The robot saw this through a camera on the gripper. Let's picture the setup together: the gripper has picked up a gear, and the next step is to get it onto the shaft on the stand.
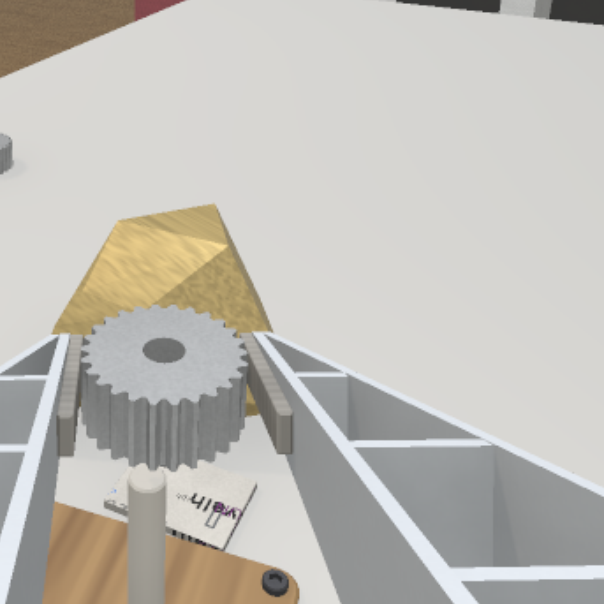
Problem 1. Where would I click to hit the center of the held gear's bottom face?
(163, 412)

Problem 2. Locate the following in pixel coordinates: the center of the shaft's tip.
(147, 476)

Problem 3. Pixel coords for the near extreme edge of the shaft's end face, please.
(147, 489)

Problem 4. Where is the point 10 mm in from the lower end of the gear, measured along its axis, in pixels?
(163, 363)

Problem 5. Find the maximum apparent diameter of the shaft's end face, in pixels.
34

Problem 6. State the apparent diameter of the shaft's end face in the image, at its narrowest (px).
25

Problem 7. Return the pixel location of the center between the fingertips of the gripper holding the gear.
(161, 349)

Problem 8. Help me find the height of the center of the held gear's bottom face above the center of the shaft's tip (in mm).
13.2

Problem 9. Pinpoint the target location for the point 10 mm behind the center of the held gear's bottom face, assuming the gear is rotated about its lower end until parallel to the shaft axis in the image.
(163, 363)

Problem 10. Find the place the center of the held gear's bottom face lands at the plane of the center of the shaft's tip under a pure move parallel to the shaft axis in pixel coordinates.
(162, 474)

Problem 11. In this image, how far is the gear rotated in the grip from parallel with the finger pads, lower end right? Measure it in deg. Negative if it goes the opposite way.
0

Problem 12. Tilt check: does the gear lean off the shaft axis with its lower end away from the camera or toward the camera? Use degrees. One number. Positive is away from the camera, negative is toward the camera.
0

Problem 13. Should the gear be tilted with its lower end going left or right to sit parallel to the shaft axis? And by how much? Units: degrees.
0 deg

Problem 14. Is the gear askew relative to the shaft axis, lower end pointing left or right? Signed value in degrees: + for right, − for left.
0
